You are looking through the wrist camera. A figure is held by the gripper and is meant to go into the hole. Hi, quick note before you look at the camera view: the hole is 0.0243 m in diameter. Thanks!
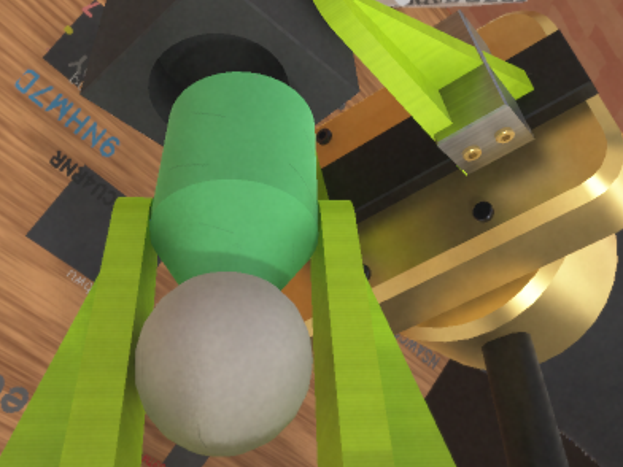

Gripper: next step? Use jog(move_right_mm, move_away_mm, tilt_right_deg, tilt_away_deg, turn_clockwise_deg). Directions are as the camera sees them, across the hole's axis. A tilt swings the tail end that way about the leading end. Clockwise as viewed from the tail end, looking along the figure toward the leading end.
jog(-4.1, 0.0, 2, -1, 0)
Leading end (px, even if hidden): (242, 127)
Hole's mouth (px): (219, 92)
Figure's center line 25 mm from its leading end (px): (233, 248)
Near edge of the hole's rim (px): (220, 33)
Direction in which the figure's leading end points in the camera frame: [-0.02, -0.69, 0.72]

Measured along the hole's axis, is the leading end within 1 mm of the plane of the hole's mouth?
No
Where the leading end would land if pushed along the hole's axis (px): (242, 92)
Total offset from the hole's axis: 4 mm
